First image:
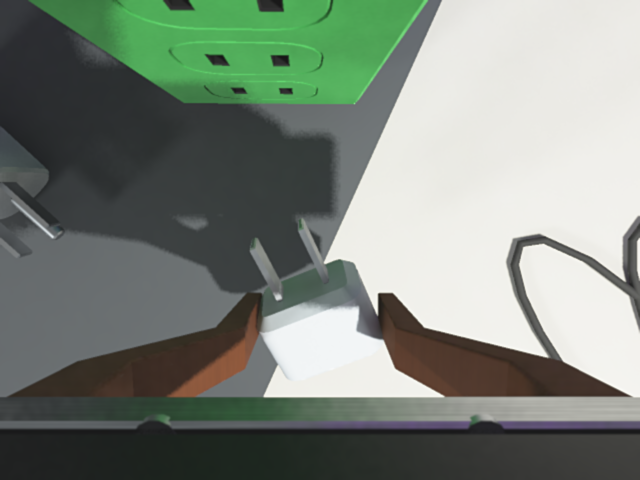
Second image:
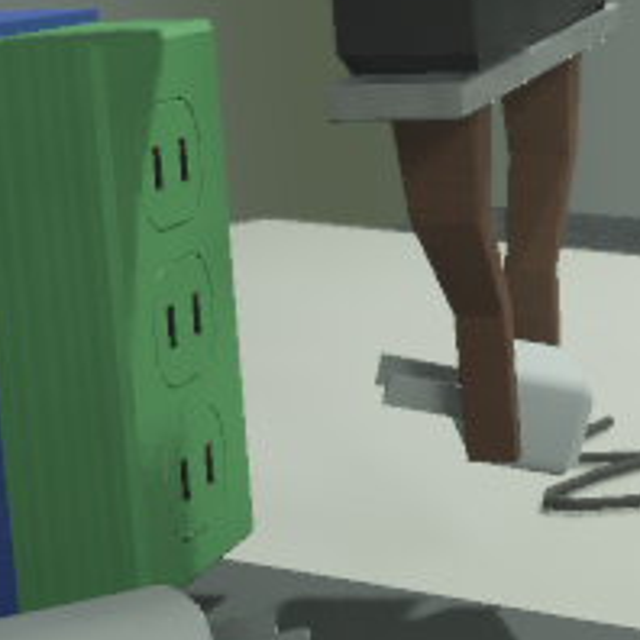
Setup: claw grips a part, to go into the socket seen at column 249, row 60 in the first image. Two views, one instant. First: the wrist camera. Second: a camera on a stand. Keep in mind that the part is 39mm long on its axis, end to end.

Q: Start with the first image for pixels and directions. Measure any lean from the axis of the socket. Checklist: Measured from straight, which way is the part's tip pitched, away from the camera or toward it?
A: The tip is pitched 15° toward the camera.

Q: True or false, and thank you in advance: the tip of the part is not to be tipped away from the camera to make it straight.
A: False

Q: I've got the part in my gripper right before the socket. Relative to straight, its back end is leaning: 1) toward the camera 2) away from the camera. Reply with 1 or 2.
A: 2

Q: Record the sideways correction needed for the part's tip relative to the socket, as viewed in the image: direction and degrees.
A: Right, 25°

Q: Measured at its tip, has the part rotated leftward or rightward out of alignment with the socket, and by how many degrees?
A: Leftward, 25°

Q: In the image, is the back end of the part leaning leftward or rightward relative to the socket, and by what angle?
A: Rightward, 25°

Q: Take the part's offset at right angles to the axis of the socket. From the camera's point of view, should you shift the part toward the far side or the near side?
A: The near side

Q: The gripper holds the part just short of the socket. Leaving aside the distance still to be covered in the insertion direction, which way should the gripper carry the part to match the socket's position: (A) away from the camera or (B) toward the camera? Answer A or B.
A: B

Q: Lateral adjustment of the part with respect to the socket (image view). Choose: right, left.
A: Left

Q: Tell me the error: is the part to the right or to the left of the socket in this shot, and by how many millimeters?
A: To the right, 5 millimeters
